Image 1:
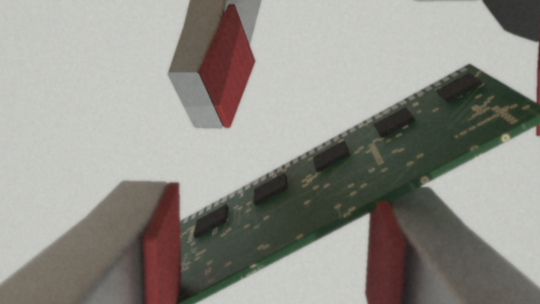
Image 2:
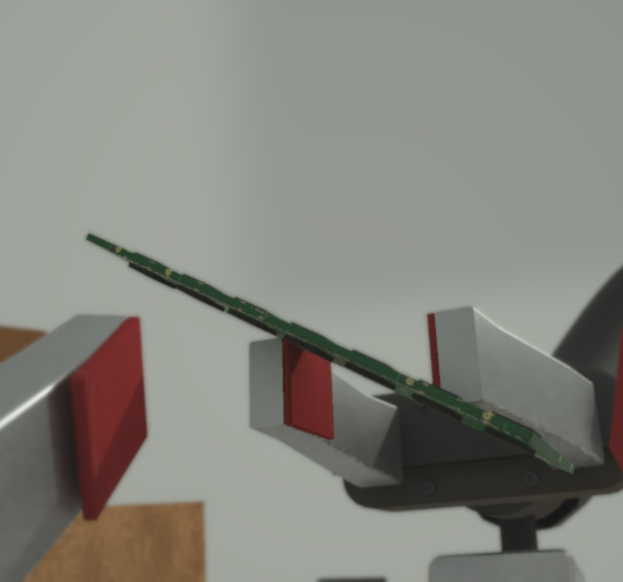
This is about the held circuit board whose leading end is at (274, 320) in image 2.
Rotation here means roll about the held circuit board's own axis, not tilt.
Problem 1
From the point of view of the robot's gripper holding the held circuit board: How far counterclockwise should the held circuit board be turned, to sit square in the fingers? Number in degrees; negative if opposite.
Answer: -31
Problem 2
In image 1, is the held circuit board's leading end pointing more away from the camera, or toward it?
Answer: Away
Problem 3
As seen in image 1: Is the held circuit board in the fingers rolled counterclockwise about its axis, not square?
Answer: Yes
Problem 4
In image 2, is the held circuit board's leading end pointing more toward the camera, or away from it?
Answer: Toward
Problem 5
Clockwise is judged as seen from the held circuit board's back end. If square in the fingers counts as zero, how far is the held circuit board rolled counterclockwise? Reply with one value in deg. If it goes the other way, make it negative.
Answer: 31
